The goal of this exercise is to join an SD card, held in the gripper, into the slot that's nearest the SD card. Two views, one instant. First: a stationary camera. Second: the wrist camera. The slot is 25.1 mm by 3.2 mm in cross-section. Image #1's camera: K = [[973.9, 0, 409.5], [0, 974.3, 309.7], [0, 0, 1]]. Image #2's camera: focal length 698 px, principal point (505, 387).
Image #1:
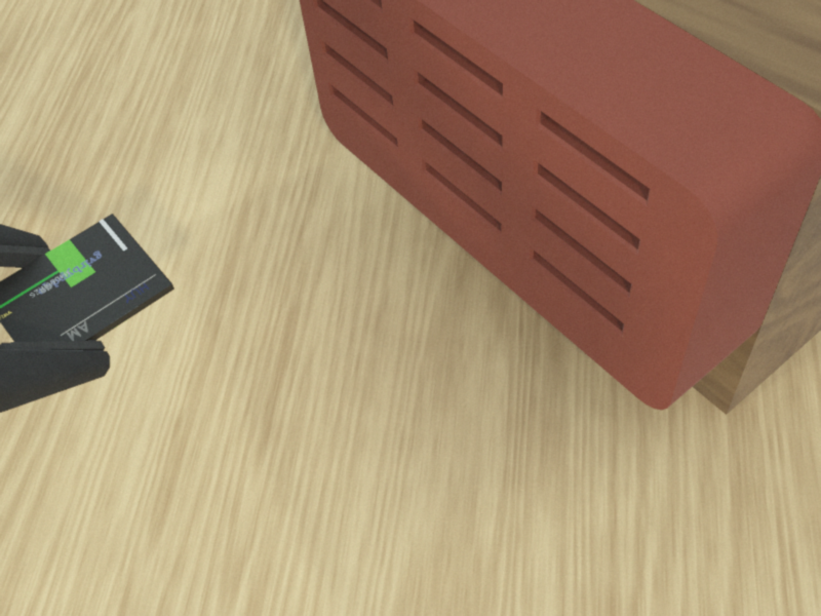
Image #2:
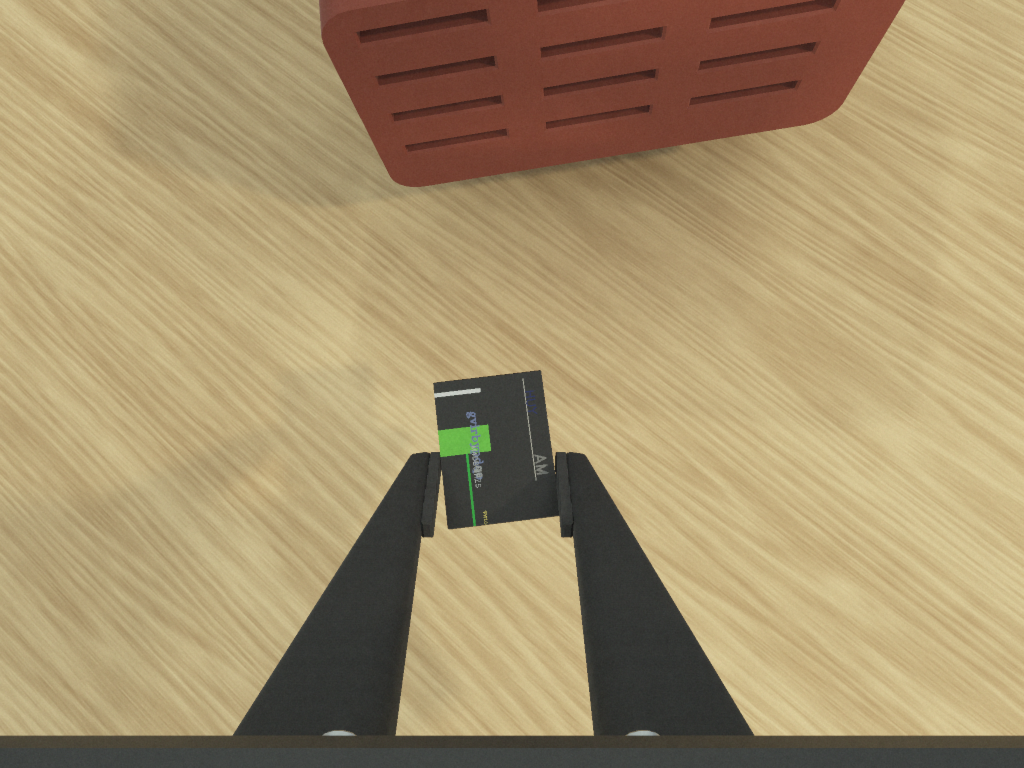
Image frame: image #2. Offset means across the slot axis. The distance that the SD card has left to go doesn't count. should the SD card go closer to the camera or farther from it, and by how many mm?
farther from the camera, 2.3 mm
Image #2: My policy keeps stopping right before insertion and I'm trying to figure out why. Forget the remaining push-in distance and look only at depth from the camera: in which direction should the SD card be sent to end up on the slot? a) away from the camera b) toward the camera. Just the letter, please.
a
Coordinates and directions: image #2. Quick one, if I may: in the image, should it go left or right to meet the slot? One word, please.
left
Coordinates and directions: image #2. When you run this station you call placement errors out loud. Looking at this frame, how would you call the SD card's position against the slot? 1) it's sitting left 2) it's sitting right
2
